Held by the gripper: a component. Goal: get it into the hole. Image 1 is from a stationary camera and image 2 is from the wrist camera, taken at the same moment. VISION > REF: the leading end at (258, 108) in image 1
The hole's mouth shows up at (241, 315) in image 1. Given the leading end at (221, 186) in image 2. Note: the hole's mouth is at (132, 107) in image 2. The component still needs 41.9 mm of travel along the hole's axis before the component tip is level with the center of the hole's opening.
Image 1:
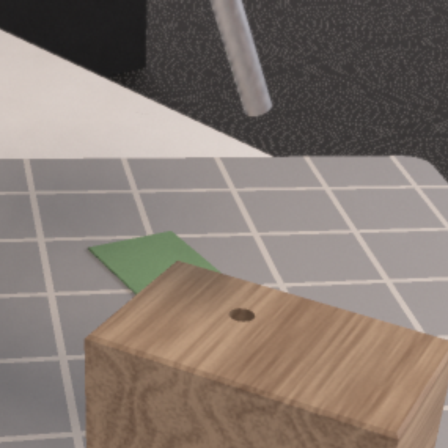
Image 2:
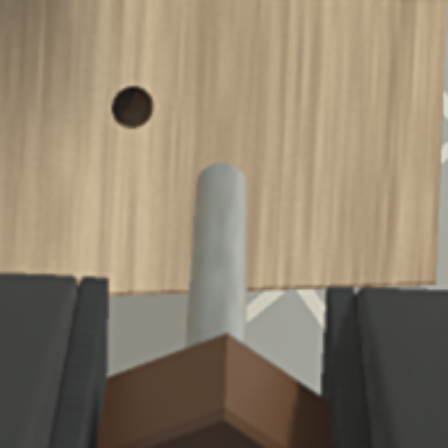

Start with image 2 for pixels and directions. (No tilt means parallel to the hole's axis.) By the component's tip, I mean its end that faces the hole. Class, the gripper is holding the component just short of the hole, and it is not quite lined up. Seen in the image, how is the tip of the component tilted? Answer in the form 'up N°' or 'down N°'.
up 14.8°

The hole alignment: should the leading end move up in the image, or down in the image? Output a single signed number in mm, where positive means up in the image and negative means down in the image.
0

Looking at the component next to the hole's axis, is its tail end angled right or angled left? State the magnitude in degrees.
left, 15.6 degrees

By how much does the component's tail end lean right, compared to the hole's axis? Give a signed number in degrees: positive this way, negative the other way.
-15.6
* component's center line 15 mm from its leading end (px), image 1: (234, 28)
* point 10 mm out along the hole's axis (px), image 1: (245, 270)
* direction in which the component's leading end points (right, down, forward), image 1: [0.25, 0.67, 0.70]
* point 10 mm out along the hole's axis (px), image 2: (150, 123)
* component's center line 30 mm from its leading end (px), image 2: (214, 368)
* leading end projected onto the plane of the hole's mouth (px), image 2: (132, 108)
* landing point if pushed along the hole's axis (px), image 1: (241, 315)

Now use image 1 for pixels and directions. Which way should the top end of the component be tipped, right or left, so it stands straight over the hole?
It should be tipped right.

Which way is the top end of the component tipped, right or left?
It's tipped left.
